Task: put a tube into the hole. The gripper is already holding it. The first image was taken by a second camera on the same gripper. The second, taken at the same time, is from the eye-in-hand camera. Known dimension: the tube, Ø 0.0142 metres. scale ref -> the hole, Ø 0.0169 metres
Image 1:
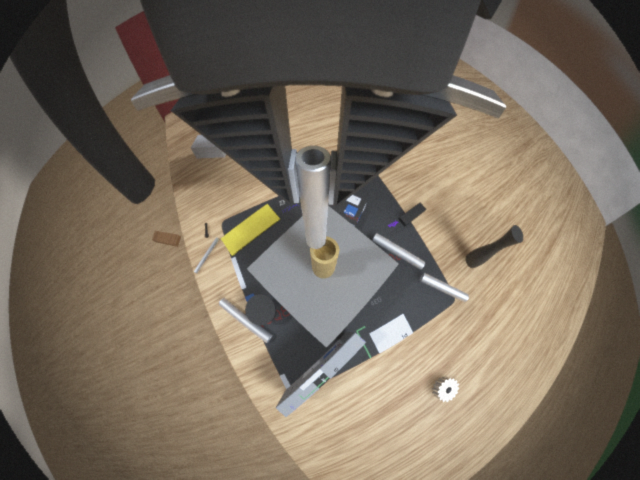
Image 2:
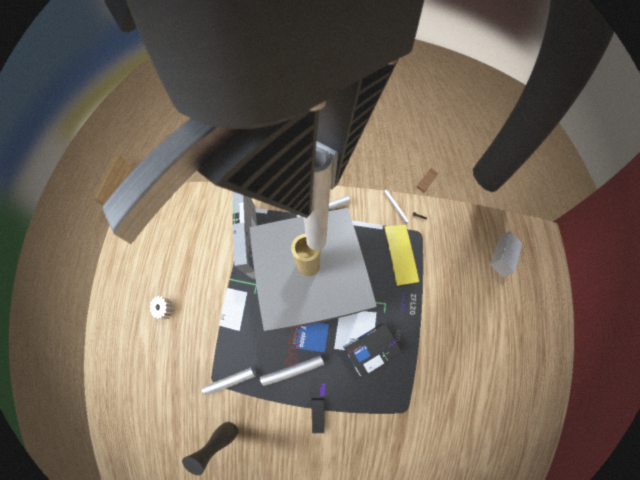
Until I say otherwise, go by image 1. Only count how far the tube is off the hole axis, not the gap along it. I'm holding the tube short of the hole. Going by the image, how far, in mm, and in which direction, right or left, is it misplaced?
6.6 mm, left

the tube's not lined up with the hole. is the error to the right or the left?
to the left

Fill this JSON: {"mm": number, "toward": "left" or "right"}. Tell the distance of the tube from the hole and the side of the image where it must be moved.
{"mm": 6.6, "toward": "right"}

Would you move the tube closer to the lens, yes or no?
Yes

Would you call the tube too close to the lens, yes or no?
No
